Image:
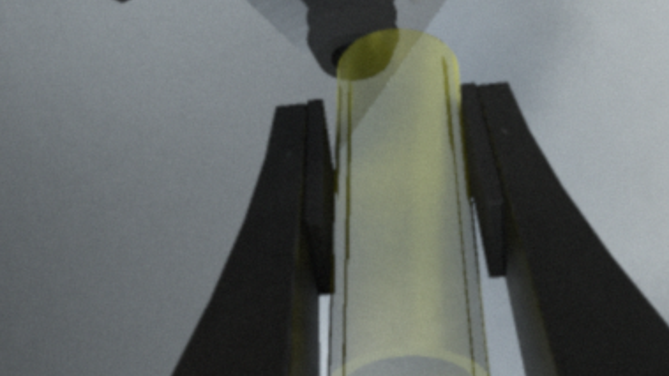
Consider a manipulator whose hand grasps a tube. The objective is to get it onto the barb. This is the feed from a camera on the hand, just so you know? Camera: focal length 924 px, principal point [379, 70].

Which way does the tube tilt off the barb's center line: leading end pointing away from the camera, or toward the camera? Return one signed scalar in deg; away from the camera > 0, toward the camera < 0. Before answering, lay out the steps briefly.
If it were straight, the tube would be seen about 51° from end-on
It's seen about 44° from end-on
Its tail end leans 51 - 44 = 7° toward the camera, so its leading end points away from the camera
Answer: 7
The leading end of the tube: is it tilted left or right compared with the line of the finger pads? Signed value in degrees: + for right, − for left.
3
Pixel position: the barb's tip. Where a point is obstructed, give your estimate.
[354, 57]
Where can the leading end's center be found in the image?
[398, 72]
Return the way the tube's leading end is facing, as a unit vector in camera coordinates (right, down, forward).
[-0.01, -0.69, 0.72]
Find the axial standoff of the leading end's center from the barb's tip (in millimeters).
3.2
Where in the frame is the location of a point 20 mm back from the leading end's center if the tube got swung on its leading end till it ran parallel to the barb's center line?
[410, 196]
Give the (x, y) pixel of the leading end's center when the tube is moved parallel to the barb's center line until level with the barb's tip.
[396, 55]
